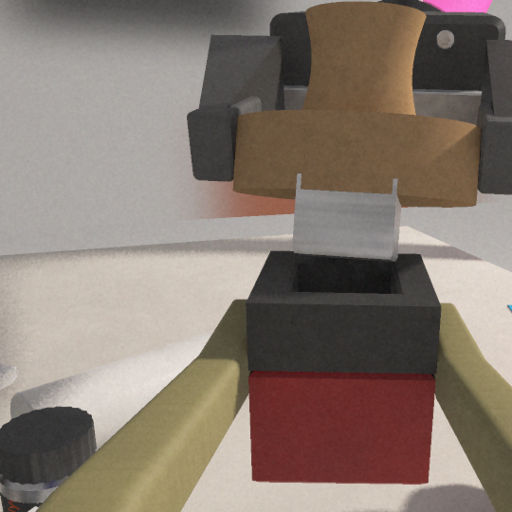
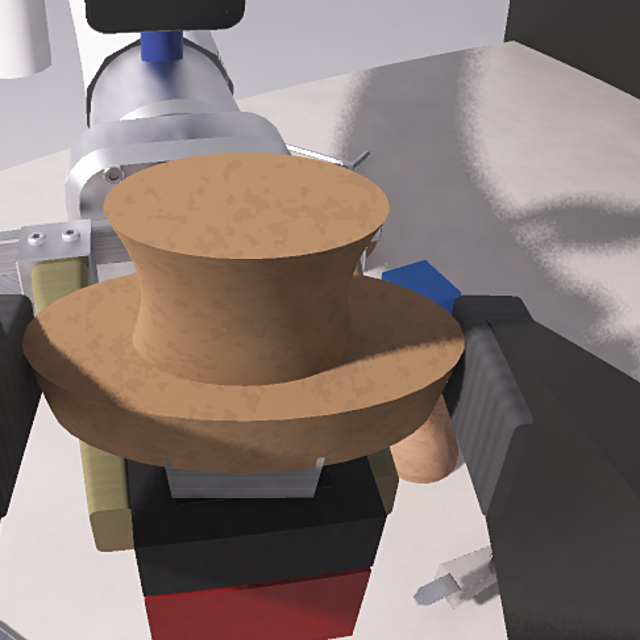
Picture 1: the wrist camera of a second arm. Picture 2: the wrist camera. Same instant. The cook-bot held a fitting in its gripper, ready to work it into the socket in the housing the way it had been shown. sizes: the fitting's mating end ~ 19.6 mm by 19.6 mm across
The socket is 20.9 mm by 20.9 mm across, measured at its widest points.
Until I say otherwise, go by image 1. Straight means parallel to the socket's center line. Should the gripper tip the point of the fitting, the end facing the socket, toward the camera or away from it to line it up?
Away from it
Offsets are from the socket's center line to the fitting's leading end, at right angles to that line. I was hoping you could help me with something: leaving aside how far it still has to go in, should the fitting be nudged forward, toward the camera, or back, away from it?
forward
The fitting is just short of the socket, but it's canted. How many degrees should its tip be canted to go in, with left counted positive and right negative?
-3°
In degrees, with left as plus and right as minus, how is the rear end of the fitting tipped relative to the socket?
-3°
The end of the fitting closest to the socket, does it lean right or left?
It leans left.
